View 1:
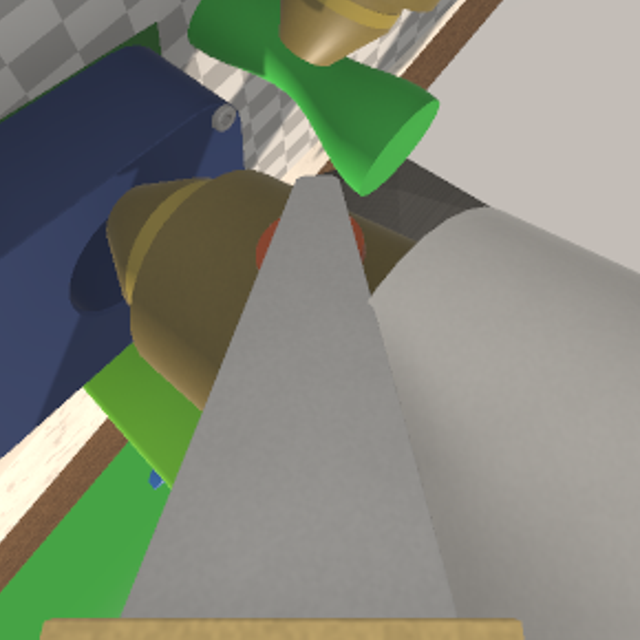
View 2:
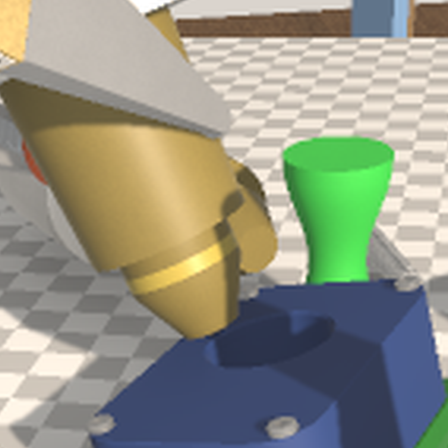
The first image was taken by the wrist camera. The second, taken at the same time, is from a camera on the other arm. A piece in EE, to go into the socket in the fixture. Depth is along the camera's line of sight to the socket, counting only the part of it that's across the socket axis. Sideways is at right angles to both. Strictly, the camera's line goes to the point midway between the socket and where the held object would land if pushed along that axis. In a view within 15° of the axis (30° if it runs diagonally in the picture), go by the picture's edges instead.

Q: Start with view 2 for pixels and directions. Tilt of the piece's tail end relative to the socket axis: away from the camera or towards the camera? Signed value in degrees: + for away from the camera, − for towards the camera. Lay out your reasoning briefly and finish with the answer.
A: If it were straight, the piece would be seen about 70° from end-on
It's seen about 77° from end-on
Its tail end leans 77 - 70 = 7° away from the camera, so its tip points towards the camera
=> 7

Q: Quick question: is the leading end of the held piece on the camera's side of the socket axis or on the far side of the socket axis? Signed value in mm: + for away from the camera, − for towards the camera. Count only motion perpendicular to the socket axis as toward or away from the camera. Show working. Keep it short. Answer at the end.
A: View 2: tip at (211, 326), socket at (269, 338)
View 1: tip at (135, 217), socket at (132, 251)
Let g be the gap along the axis, d the offset away from view 2's camera, and s the offset to the right in view 2
s ≈ -11.4 mm
In view 2 it looks 5.6 mm out along the axis: 0.93 g + 0.36 d + 0.01 s = 5.6
In view 1 it looks -4.8 mm across the axis (down is positive): -0.98 d - 0.21 s = -4.8
Solving: g = 3.3 mm, d = 7.3 mm
=> 7.3

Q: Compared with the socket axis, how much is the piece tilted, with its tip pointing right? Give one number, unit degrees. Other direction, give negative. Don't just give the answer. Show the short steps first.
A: Tip at (211, 326)
30 mm back along its center line: (154, 203)
If it were straight, that would be at (177, 198)
The difference has a component of 23.8 px left
At about 4.68 px/mm, that's 23.8 / 4.68 = 5.1 mm
Its tail end leans asin(5.1 / 30) = 10° that way, so its tip points right
=> 10
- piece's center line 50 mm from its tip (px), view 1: (337, 346)
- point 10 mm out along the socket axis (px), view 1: (165, 280)
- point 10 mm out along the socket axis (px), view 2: (258, 296)
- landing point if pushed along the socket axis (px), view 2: (215, 339)
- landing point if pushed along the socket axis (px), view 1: (123, 207)
